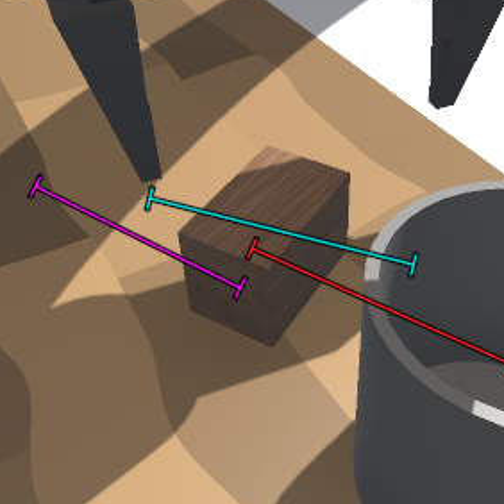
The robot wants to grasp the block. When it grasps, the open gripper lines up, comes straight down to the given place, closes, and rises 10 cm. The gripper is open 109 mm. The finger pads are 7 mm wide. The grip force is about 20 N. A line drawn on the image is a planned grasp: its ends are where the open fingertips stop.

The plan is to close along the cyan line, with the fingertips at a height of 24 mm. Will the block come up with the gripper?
Yes
